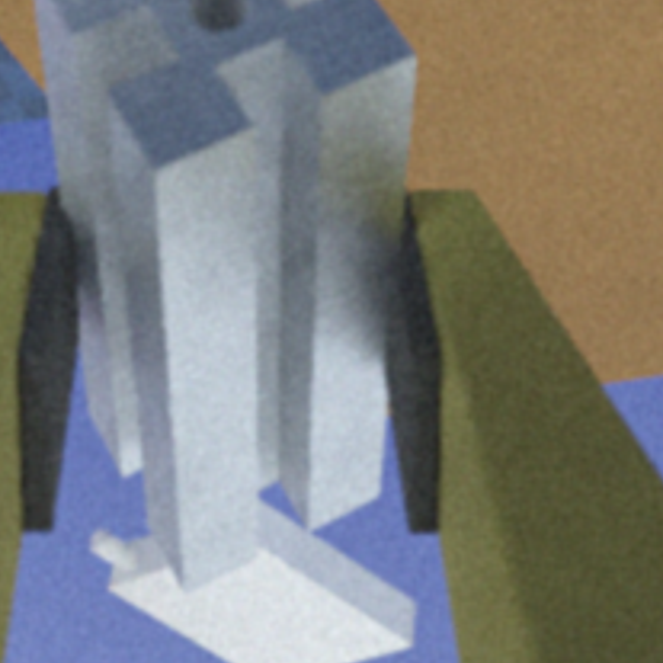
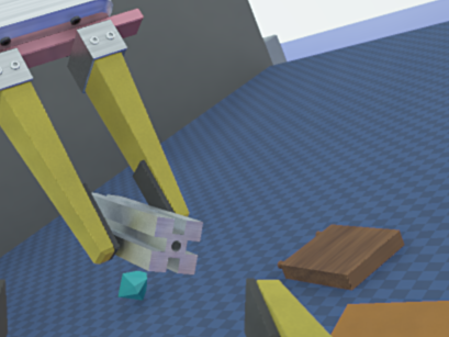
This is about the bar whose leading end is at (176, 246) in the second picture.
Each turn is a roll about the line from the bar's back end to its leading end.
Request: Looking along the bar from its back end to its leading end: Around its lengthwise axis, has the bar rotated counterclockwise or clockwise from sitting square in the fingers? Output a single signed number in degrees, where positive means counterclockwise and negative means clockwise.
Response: 28
